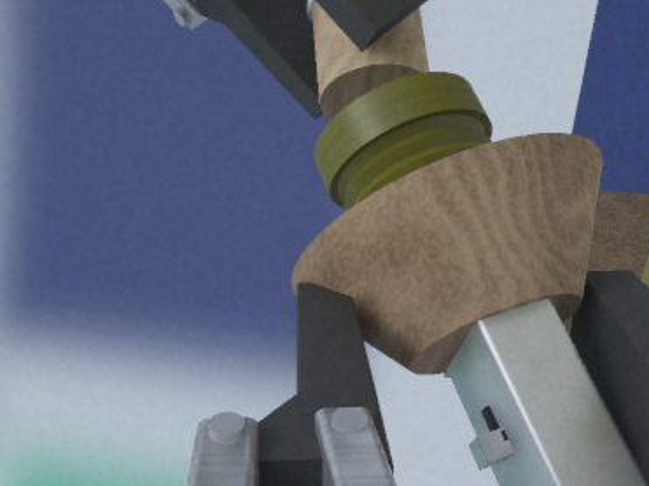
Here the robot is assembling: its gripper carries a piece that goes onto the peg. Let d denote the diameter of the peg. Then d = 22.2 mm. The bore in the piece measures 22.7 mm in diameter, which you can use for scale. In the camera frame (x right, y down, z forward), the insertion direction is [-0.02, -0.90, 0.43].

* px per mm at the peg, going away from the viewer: 2.9

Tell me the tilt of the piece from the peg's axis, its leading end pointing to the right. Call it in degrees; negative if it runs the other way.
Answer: -16

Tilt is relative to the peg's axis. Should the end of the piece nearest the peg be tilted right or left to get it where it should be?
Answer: right

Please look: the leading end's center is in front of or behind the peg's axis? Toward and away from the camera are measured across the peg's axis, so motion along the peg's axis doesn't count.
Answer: in front

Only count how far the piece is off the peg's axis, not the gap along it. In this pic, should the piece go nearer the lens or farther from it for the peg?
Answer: Farther
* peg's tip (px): [375, 98]
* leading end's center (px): [392, 127]
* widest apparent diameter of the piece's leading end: 172 px
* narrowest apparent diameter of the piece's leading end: 80 px
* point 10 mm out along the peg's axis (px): [380, 141]
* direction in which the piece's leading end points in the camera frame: [-0.30, -0.85, 0.43]
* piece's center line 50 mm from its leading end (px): [510, 369]
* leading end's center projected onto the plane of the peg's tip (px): [387, 84]
